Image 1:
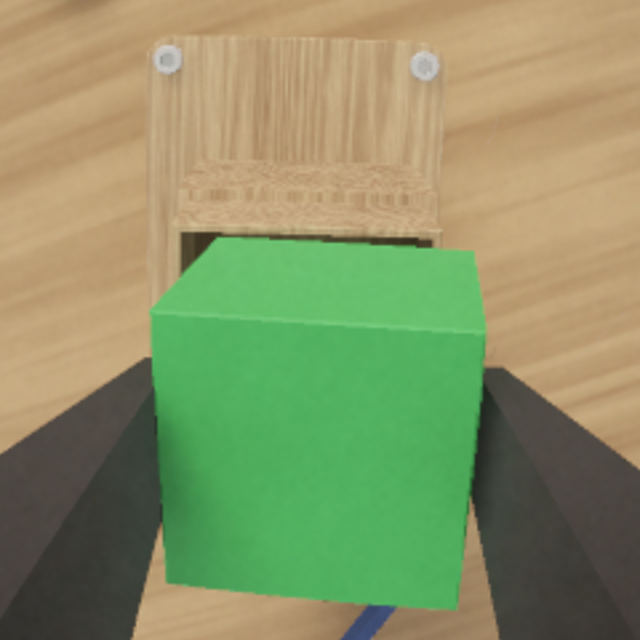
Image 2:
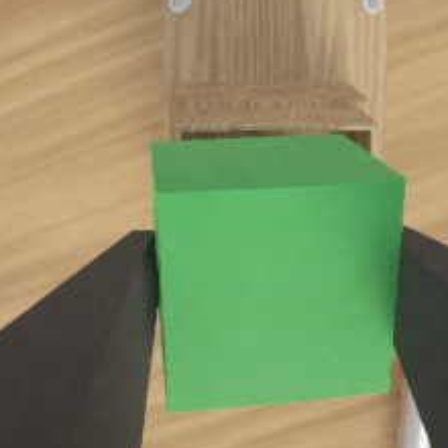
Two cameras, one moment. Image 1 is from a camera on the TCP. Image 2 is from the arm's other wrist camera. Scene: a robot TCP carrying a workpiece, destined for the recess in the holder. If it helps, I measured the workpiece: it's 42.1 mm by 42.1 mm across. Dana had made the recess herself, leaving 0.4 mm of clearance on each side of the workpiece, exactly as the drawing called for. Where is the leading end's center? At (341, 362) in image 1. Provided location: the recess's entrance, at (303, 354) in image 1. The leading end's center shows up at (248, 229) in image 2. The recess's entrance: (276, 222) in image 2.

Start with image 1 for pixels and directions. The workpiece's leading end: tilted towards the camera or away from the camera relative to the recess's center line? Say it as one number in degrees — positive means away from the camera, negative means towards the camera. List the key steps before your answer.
If it were straight, the workpiece would be seen about 22° from end-on
It's seen about 22° from end-on
Its tail end leans 22 - 22 = 0°
Answer: 0
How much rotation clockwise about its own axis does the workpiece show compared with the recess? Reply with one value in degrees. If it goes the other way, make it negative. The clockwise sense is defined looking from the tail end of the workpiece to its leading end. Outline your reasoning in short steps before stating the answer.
Across its leading end, its midline runs from (220, 354) to (464, 370)
Matched to the recess, that would run from (220, 353) to (464, 371)
So it's rolled about 0°
Answer: 0
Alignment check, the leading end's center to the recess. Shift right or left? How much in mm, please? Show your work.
Leading end at (341, 362), recess at (303, 354)
Gap along the axis ≈ 4.2 mm
Pushed straight in, it lands at (340, 353)
Its miss has a component of 36.7 px right
Scale that way ≈ 5.72 px/mm
Offset = 36.7 / 5.72 = 6.4 mm
Answer: Left, 6.4 mm
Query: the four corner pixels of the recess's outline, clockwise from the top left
(179, 231), (433, 238), (416, 464), (185, 459)
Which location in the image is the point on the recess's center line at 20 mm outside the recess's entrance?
(303, 400)
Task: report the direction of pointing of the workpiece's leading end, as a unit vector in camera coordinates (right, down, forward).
[0.11, -0.32, 0.94]
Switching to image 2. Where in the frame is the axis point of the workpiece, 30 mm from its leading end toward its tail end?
(273, 282)
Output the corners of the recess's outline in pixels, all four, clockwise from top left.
(180, 131), (372, 130), (362, 304), (185, 306)
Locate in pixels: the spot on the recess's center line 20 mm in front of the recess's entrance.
(281, 254)
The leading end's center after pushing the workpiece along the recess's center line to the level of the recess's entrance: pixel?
(248, 223)
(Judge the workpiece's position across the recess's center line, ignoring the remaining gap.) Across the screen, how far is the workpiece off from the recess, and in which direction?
6.4 mm to the left
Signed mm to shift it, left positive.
-6.4 mm
